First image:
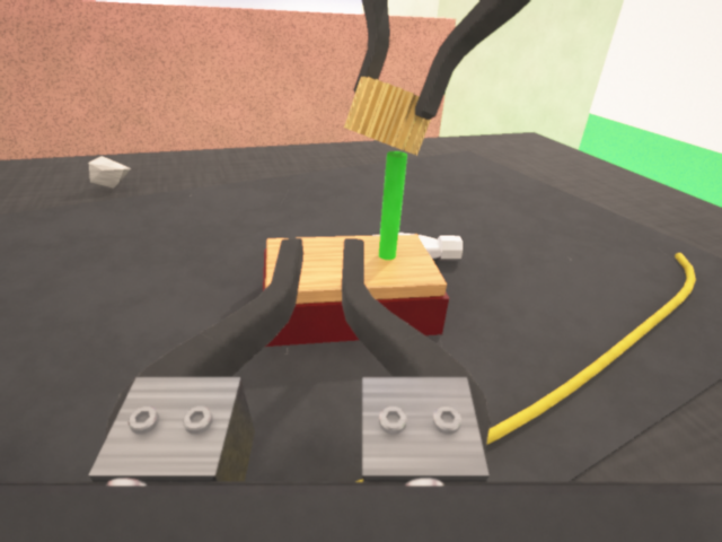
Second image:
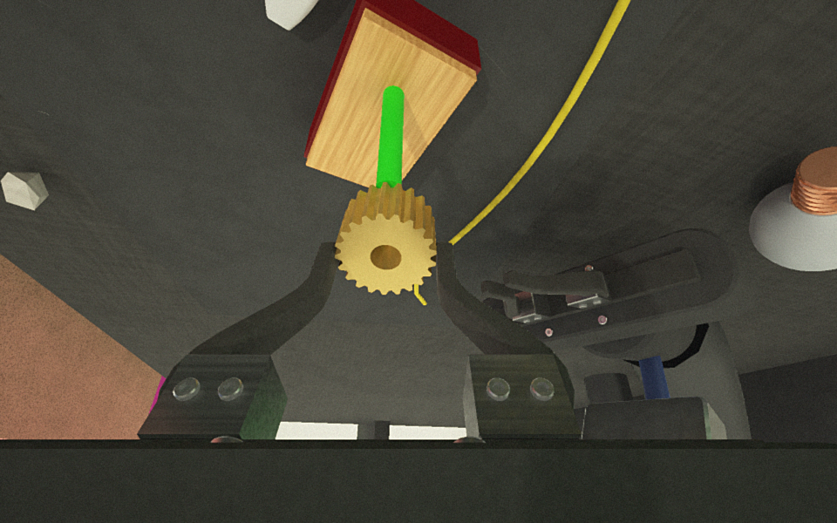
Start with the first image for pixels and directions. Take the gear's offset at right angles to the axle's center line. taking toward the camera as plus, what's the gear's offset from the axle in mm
+7 mm

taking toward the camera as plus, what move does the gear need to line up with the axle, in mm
-7 mm

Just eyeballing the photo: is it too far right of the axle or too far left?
It's too far left.

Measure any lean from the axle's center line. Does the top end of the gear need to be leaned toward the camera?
Yes

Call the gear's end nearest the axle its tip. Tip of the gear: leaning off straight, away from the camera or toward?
Toward

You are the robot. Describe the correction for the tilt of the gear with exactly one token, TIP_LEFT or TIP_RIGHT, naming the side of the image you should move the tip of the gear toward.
TIP_RIGHT
